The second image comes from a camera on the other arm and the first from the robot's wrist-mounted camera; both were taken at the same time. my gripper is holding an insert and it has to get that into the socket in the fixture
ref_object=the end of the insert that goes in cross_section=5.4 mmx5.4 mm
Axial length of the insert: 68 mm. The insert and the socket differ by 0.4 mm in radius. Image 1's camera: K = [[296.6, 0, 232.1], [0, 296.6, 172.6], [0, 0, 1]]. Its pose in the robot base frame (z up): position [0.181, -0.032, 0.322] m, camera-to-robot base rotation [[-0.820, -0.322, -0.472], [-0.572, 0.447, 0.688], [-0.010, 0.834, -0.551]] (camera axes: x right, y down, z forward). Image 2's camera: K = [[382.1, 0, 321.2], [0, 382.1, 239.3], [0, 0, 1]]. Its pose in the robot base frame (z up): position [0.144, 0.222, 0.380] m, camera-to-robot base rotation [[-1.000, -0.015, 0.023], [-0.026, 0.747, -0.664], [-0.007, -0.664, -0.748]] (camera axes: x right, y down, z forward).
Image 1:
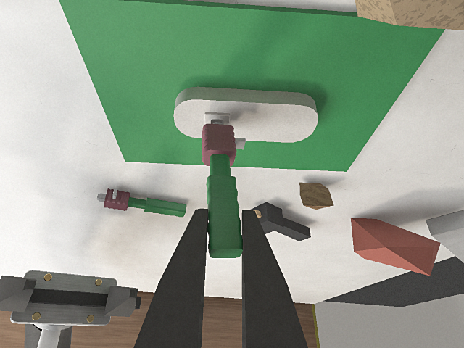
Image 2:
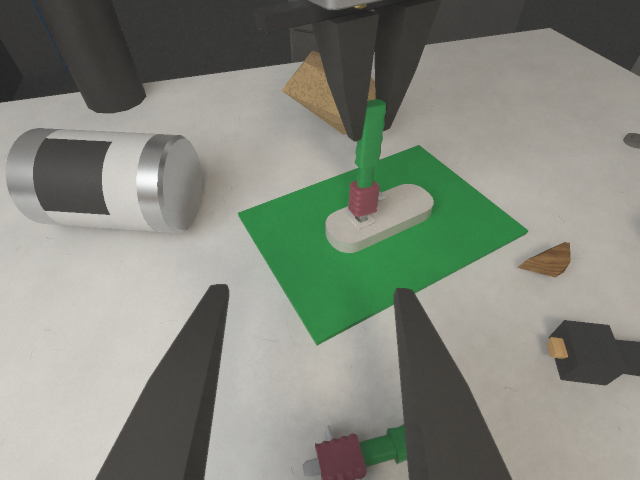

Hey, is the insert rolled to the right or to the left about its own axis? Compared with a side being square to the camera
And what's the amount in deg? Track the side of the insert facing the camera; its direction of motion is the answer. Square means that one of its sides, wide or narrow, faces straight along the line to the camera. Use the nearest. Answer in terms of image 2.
Hard to tell from this view: probably between 1° right and 37° right. I'd look again from closer, or from another side.

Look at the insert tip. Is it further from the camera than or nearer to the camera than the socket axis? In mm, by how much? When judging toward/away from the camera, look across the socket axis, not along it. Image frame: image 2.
0.1 mm nearer

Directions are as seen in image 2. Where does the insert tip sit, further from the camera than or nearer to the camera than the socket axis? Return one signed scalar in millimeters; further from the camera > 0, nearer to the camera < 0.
-0.1

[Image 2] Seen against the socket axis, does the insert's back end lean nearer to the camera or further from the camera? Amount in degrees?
8° further

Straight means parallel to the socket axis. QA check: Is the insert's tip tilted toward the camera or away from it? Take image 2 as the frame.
The tip is tilted 8° toward the camera.
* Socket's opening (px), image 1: (217, 123)
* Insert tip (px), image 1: (217, 124)
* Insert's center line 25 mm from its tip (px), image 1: (219, 162)
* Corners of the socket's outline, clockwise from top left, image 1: (211, 119), (223, 119), (223, 128), (210, 127)
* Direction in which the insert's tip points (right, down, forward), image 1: [-0.08, -0.77, 0.63]
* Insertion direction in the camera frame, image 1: [0.01, -0.83, 0.55]
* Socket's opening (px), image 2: (361, 218)
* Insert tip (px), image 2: (361, 217)
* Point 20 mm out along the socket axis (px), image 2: (364, 192)
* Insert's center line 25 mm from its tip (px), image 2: (365, 181)
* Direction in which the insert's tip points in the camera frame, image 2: [-0.01, 0.76, 0.65]
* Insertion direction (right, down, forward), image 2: [0.01, 0.66, 0.75]
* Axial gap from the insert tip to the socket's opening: 0.4 mm
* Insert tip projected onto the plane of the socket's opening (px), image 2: (361, 218)
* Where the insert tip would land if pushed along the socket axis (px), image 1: (217, 124)

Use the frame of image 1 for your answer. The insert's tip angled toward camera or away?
away

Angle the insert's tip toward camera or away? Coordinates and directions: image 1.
toward
